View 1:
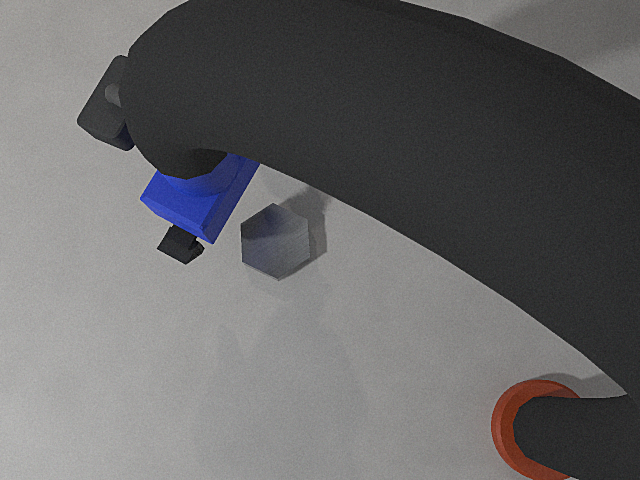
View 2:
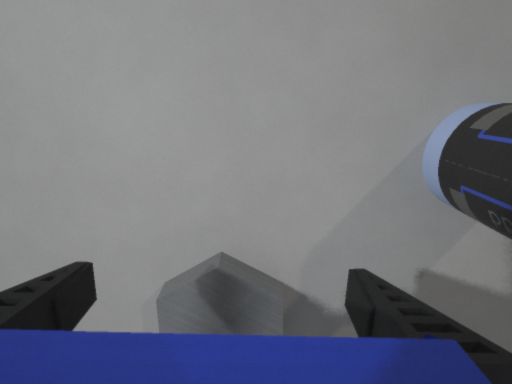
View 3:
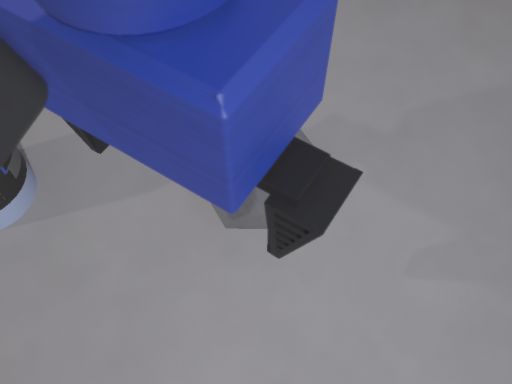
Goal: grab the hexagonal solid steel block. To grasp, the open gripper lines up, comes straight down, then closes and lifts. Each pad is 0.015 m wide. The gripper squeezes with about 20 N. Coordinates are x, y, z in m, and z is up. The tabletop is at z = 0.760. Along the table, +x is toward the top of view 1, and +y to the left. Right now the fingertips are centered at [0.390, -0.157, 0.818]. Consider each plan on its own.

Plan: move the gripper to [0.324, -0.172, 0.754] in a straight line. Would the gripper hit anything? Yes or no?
Yes

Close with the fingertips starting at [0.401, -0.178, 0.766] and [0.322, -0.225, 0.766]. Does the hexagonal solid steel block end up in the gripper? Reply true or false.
true

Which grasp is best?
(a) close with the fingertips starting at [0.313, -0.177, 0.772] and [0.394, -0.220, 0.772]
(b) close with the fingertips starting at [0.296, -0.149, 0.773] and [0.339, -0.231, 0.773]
(a)

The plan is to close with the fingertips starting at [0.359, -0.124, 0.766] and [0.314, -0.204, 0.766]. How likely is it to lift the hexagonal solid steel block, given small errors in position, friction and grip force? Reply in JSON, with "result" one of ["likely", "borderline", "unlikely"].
{"result": "unlikely"}

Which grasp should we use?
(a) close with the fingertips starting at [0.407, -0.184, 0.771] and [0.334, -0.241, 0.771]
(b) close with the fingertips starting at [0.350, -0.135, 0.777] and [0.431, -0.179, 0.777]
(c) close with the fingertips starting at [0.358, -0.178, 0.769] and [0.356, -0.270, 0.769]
(a)

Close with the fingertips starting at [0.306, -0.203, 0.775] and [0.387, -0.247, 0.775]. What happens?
It slips out as the fingers close.

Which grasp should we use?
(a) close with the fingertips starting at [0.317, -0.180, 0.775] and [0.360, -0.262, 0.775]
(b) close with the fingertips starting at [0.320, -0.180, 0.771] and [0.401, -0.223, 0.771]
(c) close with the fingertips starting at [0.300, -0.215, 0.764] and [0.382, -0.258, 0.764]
(b)

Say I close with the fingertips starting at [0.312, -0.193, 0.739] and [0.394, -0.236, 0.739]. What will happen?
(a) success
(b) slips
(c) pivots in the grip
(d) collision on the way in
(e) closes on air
d
